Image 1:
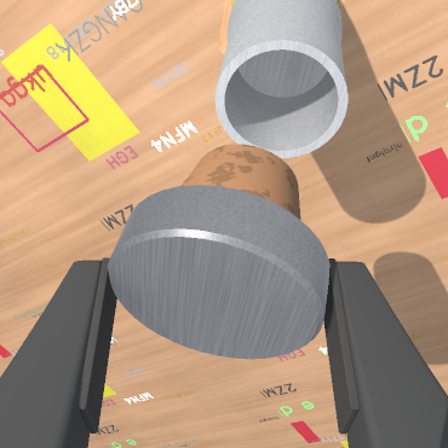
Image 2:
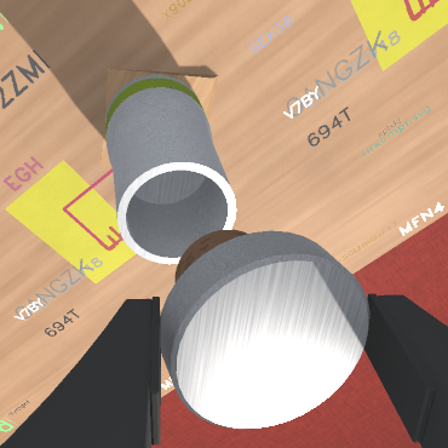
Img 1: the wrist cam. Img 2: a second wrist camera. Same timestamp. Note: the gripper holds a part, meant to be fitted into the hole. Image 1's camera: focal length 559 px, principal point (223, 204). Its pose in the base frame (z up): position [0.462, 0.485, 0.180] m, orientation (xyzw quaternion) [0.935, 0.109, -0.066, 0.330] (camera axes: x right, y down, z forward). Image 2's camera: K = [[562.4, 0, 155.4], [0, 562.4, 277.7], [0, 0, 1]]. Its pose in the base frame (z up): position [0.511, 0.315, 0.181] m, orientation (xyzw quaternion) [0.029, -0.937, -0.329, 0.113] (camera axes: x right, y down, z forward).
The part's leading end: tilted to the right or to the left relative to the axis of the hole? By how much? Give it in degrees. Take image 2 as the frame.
9 degrees left

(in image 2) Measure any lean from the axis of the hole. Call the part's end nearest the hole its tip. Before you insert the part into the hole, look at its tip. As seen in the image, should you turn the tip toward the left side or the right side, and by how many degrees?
The right side, 9 degrees

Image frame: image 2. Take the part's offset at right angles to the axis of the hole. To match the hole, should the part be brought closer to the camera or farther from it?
Farther

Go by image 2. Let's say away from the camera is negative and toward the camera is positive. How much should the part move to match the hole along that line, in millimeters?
-1.8 mm

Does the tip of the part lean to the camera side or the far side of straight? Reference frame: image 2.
It leans to the far side, by 7°.

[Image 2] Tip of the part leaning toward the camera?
No

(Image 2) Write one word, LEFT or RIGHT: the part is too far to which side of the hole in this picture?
RIGHT
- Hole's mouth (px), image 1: (280, 103)
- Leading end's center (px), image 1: (246, 183)
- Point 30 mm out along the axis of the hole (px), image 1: (277, 161)
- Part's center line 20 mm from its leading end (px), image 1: (228, 246)
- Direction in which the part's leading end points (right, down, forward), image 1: [0.23, -0.72, 0.65]
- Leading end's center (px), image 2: (221, 273)
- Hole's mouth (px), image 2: (177, 216)
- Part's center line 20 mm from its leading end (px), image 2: (248, 312)
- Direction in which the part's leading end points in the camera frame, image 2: [-0.22, -0.48, 0.85]
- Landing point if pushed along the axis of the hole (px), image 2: (200, 204)
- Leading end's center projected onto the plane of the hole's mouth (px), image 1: (255, 113)
